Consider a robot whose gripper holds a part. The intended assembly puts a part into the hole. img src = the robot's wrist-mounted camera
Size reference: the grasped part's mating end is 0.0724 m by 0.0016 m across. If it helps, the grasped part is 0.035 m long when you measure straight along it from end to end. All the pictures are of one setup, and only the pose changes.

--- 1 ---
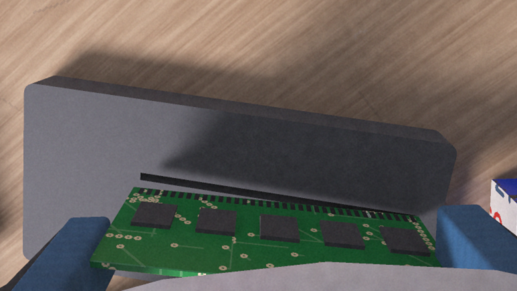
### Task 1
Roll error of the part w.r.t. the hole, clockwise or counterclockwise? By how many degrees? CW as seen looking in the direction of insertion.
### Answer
2 deg counterclockwise
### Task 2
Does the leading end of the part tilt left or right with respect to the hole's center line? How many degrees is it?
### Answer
4 deg left
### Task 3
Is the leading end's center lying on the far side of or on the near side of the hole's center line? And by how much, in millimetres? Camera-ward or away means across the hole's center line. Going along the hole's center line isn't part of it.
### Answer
0.2 mm to the far side
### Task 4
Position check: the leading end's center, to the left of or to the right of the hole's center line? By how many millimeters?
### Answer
0.2 mm left
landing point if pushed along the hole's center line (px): (275, 198)

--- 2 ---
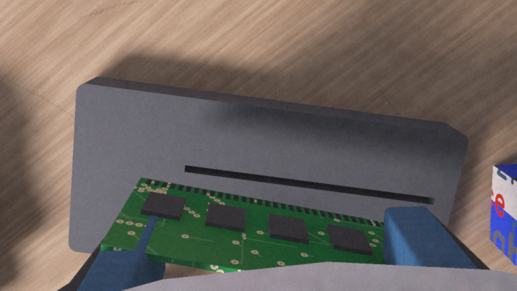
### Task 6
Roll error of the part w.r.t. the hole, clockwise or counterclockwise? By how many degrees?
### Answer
3 deg clockwise
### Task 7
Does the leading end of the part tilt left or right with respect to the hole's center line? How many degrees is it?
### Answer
0 deg
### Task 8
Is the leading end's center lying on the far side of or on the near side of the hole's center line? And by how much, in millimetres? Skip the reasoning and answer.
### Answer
3.5 mm to the near side
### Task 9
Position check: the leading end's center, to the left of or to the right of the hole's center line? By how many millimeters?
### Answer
8.7 mm left
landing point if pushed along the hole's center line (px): (277, 180)

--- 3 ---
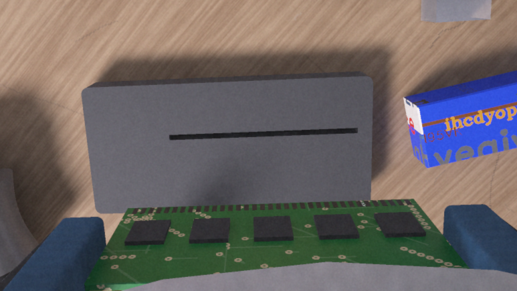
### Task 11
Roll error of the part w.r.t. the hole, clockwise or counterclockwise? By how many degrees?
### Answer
0 deg
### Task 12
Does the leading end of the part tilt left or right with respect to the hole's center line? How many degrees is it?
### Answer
0 deg
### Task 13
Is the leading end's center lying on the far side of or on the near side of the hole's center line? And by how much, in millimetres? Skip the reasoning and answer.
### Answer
0.0 mm
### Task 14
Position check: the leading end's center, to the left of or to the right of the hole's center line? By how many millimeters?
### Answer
0.0 mm
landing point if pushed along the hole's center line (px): (262, 134)

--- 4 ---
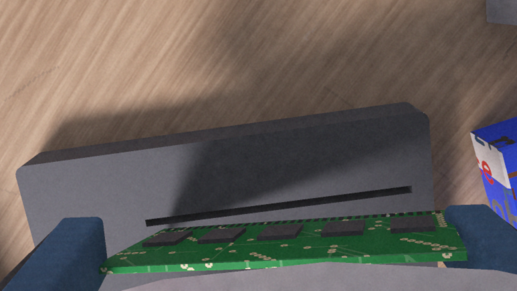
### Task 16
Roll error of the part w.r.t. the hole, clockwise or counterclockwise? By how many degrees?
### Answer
1 deg counterclockwise
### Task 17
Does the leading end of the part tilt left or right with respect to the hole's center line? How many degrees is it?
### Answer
14 deg right
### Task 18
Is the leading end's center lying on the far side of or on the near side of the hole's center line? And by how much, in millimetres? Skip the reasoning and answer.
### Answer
0.9 mm to the far side
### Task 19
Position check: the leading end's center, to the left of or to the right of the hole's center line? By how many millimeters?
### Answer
3.7 mm right
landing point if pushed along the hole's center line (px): (290, 207)

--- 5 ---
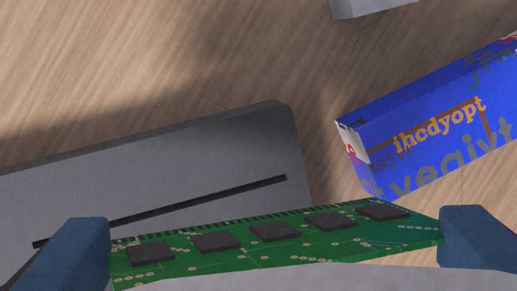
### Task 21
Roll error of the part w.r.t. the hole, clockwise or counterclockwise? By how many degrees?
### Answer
10 deg clockwise
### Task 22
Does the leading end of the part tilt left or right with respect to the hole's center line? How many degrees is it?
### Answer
11 deg left
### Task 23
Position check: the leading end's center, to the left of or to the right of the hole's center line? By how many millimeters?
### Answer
22.0 mm right
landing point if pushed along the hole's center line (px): (240, 198)

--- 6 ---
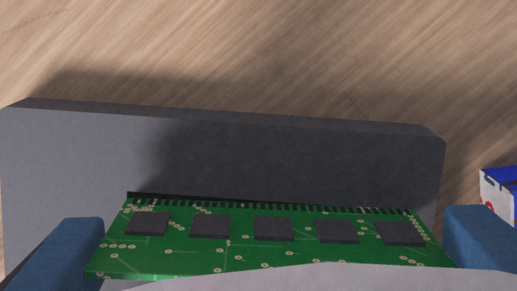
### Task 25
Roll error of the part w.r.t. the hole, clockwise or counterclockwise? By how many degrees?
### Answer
2 deg counterclockwise
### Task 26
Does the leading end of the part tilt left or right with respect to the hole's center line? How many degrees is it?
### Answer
0 deg
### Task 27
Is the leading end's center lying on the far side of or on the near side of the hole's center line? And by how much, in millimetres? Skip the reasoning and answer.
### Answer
0.1 mm to the far side
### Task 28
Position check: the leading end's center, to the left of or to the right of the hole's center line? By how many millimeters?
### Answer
0.0 mm
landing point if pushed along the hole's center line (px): (269, 205)
